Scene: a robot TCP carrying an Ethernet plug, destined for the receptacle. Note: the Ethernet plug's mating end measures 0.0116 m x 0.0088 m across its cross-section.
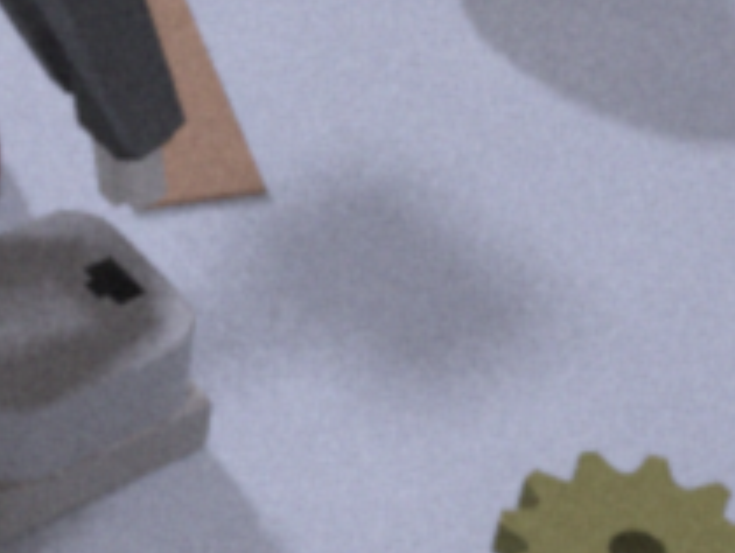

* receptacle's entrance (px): (114, 280)
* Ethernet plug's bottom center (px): (132, 187)
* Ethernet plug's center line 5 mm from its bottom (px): (130, 167)
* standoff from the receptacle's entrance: 25.5 mm
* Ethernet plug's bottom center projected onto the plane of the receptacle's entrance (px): (123, 287)

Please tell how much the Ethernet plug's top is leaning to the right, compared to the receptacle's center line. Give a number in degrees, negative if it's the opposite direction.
-8

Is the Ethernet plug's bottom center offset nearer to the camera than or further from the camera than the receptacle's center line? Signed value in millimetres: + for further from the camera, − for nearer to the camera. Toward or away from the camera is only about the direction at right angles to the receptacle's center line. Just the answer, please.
-1.5

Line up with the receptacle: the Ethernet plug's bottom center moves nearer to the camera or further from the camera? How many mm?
further, 1.5 mm

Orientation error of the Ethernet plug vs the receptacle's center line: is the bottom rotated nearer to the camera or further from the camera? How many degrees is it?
further, 3 degrees
